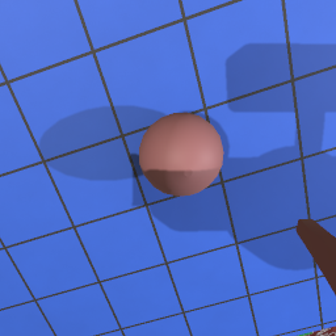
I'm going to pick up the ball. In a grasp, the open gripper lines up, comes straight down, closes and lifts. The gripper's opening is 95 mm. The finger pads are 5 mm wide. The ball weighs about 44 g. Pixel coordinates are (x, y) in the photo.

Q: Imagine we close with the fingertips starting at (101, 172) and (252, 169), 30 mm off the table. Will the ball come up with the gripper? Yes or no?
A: Yes
